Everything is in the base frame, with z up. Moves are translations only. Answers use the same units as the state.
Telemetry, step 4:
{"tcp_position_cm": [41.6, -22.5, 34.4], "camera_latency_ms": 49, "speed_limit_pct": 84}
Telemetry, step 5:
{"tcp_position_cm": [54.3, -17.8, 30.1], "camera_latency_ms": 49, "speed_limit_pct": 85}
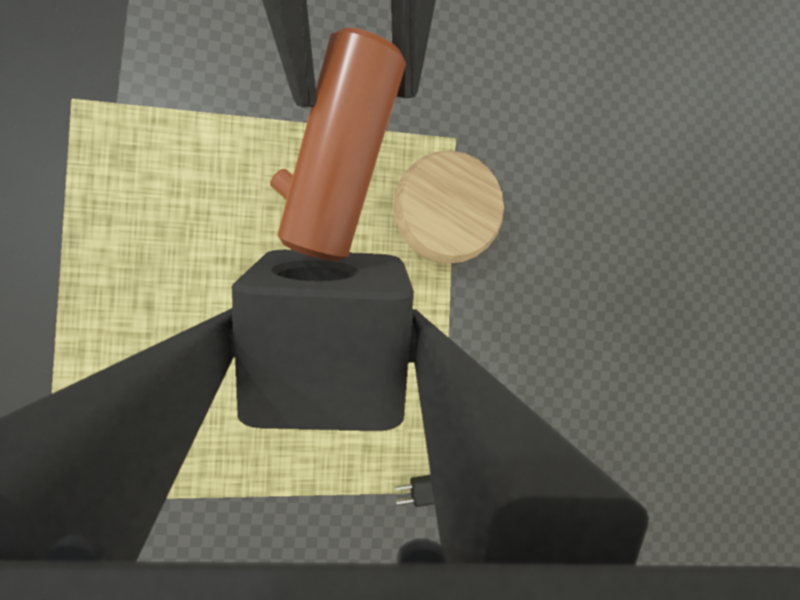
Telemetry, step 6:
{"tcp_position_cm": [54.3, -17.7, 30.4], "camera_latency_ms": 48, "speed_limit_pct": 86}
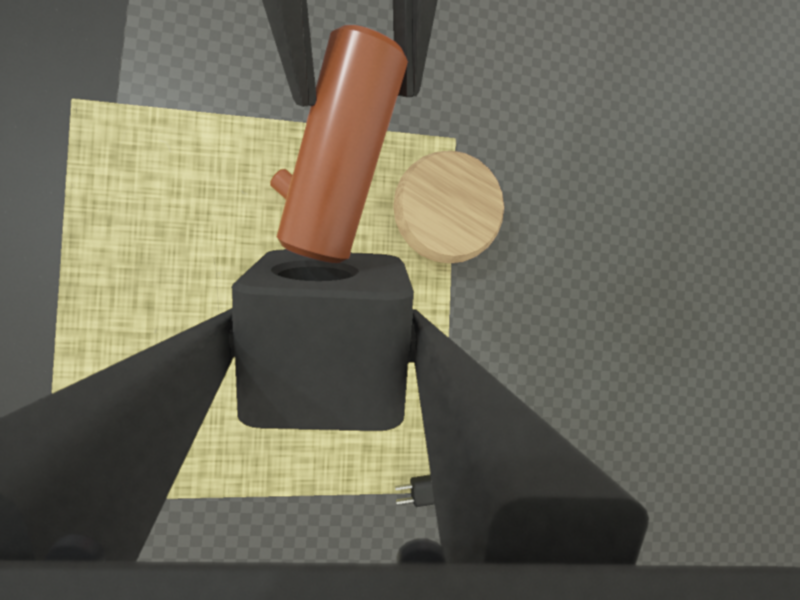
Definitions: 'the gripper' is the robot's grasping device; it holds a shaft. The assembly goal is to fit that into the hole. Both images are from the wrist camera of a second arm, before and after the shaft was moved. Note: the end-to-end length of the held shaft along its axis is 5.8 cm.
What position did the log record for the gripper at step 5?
[54.3, -17.8, 30.1]
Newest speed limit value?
86%
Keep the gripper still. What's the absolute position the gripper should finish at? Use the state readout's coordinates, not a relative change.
[54.3, -17.7, 30.4]
